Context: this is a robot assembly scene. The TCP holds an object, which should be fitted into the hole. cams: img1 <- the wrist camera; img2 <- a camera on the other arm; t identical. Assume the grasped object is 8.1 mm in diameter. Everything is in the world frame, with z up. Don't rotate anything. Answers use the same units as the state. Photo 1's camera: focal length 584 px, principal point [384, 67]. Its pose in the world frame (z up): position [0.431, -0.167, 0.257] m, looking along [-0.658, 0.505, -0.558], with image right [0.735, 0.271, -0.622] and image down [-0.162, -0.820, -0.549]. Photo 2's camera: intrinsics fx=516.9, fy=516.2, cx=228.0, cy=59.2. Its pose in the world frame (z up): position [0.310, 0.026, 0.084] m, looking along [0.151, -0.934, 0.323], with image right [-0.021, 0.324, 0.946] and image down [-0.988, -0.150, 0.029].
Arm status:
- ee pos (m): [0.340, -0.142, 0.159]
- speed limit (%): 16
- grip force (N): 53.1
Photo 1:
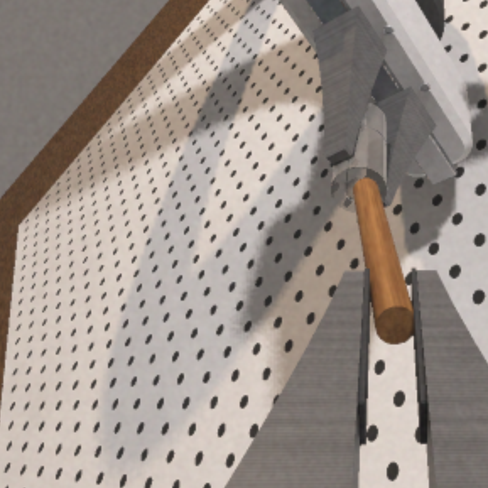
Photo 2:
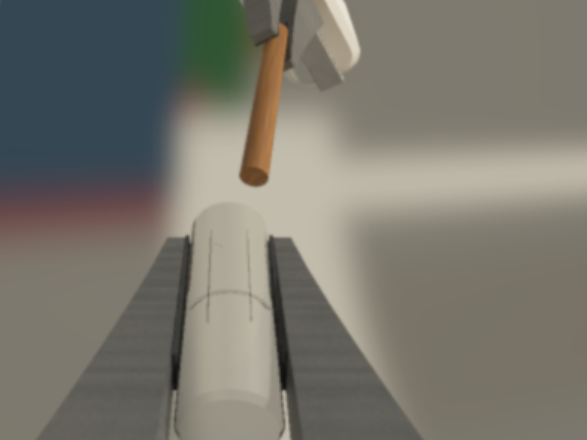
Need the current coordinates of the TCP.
[0.340, -0.142, 0.159]

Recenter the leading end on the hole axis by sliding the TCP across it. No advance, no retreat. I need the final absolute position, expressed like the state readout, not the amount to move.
[0.334, -0.148, 0.154]

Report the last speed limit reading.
16%
